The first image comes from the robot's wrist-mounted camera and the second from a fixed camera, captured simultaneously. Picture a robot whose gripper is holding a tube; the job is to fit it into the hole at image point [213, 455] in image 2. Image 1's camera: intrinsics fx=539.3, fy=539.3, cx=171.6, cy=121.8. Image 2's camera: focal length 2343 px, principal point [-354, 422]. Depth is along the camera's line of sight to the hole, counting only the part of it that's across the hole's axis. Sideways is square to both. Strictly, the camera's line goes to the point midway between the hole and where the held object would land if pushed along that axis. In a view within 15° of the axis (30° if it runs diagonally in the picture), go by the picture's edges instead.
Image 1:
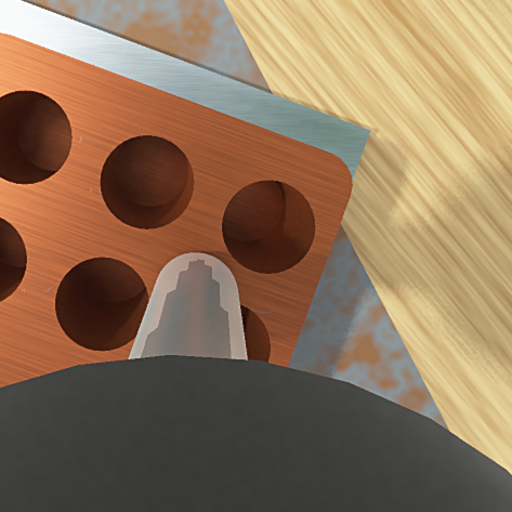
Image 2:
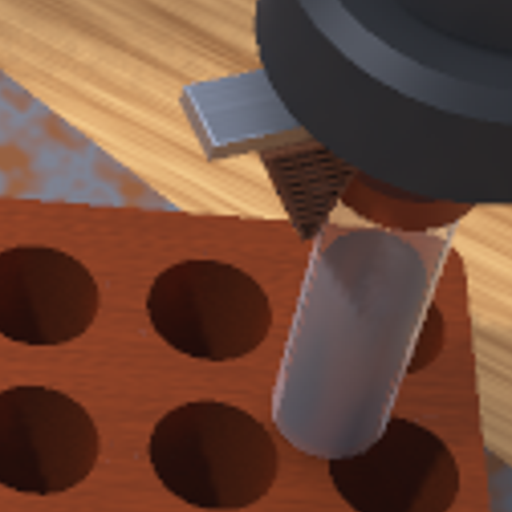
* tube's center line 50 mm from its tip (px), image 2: [363, 301]
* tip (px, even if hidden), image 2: [328, 412]
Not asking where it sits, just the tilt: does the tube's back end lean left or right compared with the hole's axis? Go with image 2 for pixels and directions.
left
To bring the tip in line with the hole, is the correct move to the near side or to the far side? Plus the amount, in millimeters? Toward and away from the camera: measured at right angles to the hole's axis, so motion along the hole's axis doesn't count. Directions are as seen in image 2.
near side, 24 mm
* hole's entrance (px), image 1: [102, 304]
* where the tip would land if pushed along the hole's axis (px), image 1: [196, 292]
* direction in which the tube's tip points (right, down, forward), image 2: [0.09, 0.51, 0.86]
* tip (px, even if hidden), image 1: [196, 293]
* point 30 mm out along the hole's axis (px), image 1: [89, 339]
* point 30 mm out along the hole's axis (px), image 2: [239, 389]
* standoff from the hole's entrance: 1 mm
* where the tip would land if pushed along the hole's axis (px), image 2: [327, 414]
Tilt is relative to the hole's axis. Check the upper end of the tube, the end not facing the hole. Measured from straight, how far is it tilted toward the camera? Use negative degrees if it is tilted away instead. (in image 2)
3°
